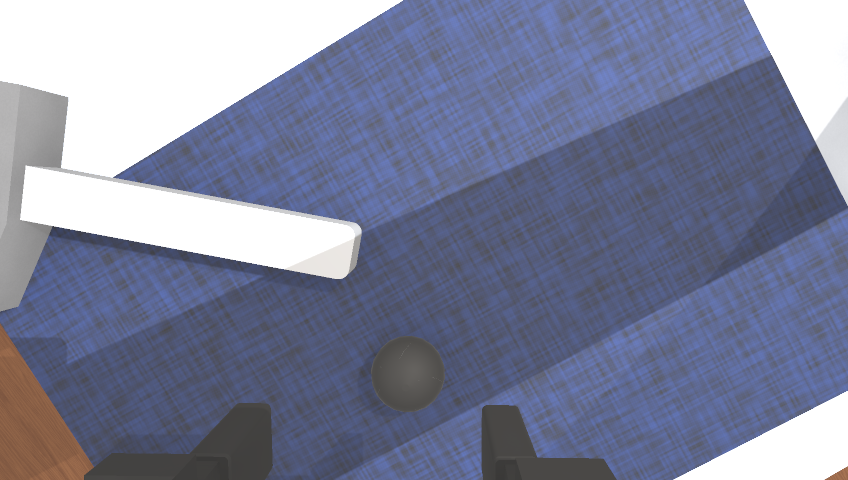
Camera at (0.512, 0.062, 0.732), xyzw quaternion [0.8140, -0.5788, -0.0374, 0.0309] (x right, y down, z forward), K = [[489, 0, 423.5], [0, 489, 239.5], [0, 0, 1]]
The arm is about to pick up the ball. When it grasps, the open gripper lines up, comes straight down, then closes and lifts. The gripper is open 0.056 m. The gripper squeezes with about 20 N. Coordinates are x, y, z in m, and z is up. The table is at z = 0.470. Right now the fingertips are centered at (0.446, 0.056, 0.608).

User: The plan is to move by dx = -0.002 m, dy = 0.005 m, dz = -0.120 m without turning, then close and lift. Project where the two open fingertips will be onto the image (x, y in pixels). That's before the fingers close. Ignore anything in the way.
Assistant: (339, 321) and (448, 321)

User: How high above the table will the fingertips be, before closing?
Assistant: 0.018 m

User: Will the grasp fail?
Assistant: Yes

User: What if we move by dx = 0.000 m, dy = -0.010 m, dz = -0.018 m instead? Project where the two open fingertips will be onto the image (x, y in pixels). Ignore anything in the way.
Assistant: (322, 417) and (506, 419)
